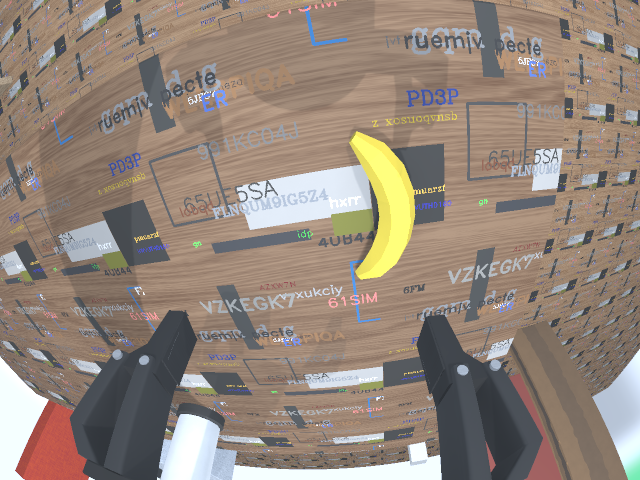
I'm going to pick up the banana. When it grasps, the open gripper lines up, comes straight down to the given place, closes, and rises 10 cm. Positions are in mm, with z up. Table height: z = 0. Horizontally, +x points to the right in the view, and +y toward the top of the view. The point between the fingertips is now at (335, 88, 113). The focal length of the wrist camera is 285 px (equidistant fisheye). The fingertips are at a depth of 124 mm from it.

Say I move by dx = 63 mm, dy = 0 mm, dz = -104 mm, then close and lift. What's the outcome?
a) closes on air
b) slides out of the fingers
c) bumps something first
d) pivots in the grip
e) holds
e
